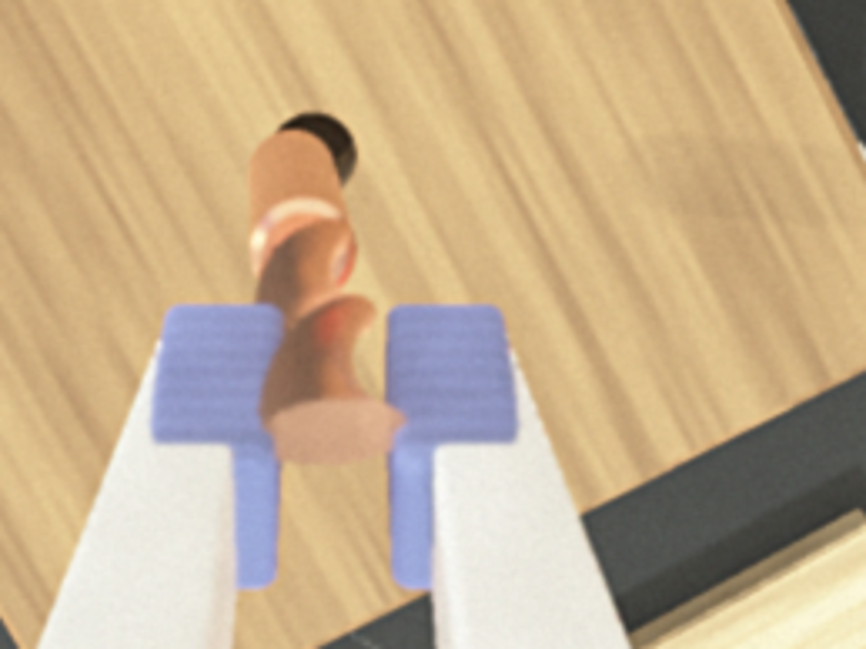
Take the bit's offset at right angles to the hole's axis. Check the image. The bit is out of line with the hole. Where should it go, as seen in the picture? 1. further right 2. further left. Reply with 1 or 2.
1
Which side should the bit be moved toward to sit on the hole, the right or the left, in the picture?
right
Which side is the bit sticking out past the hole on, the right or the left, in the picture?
left
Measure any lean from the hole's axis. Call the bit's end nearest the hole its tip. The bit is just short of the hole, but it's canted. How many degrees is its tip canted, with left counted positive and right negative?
+3.4°
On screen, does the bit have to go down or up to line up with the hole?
Down
